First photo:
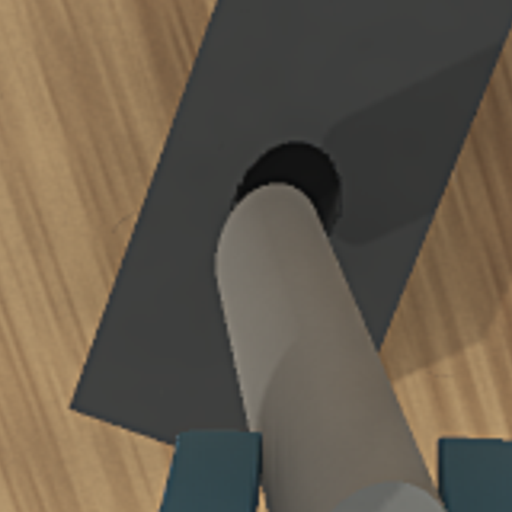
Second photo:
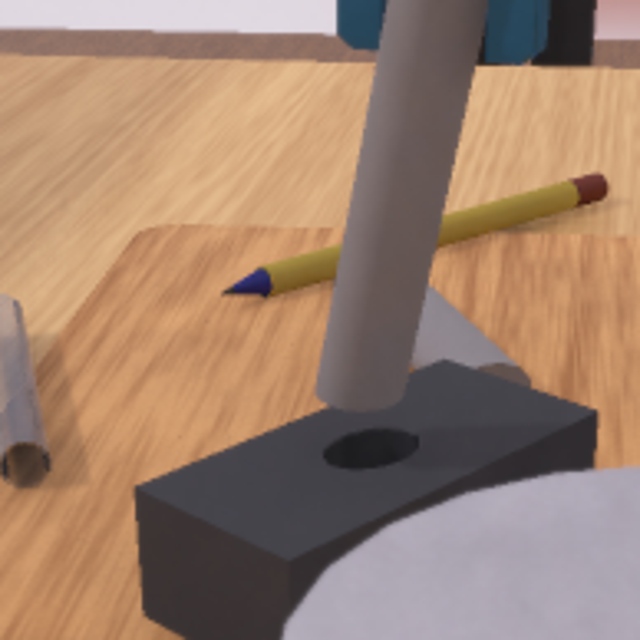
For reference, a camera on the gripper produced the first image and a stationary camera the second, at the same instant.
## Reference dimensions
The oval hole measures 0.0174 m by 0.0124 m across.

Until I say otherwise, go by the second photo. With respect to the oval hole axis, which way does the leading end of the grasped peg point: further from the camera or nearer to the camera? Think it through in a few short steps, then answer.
If it were straight, the grasped peg would be seen about 67° from end-on
It's seen about 66° from end-on
Its tail end leans 67 - 66 = 1° nearer to the camera, so its leading end points further from the camera
Final answer: Further

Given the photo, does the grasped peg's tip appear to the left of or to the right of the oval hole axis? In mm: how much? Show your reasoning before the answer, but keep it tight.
Leading end at (359, 390), oval hole at (371, 447)
Gap along the axis ≈ 10.1 mm
Pushed straight in, it lands at (359, 450)
Its miss has a component of 12.0 px to the left
Scale that way ≈ 6.41 px/mm
Offset = 12.0 / 6.41 = 1.9 mm
Final answer: Left, 1.9 mm

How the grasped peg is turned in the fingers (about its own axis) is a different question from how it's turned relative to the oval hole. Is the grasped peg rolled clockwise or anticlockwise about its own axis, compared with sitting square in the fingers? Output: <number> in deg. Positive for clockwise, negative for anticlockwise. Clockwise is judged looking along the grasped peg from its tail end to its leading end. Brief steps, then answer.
Across its leading end, its midline runs from (328, 376) to (391, 405)
Square in the fingers, that would run from (325, 378) to (395, 403)
So it's rolled about 10° clockwise
Final answer: +10

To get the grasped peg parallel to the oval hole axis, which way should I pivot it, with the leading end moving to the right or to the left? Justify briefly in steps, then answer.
Leading end at (359, 390)
50 mm back along its center line: (426, 62)
If it were straight, that would be at (360, 53)
The difference has a component of 66.5 px to the right
At about 7.3 px/mm, that's 66.5 / 7.3 = 9.1 mm
Its tail end leans asin(9.1 / 50) = 10° that way, so its leading end points to the left
Final answer: Right

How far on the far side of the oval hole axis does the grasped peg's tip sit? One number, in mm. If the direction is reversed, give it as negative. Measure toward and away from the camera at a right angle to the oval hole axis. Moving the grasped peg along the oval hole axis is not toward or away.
-1.1

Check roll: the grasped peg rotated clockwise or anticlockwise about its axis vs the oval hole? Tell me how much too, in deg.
Anticlockwise, 9°

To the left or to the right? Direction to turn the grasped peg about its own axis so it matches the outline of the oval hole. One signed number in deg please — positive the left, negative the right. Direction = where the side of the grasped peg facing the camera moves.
+9
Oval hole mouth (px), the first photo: (285, 209)
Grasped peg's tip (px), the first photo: (269, 254)
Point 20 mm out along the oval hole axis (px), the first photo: (273, 273)
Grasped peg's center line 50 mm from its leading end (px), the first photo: (330, 446)
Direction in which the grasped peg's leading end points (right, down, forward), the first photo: [-0.14, -0.18, 0.97]
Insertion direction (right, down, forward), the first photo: [0.04, -0.22, 0.97]
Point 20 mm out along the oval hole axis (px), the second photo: (372, 326)
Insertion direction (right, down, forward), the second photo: [0.02, 0.87, 0.49]
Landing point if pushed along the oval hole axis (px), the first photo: (275, 223)
